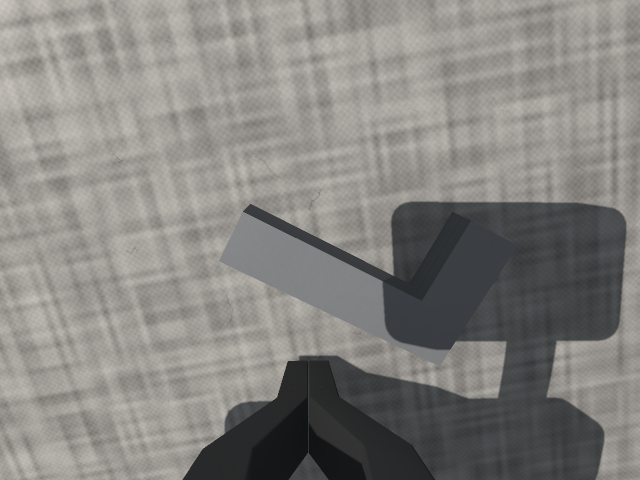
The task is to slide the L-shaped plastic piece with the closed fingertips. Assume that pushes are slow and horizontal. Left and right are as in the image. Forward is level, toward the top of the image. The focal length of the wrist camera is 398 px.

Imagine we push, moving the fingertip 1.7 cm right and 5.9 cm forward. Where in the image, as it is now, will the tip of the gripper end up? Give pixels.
(366, 207)

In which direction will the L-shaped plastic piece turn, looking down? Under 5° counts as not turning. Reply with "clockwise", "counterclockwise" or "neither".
clockwise

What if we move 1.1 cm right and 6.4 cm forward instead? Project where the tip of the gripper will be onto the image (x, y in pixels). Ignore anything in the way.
(343, 188)

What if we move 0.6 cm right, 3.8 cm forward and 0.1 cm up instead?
(326, 277)
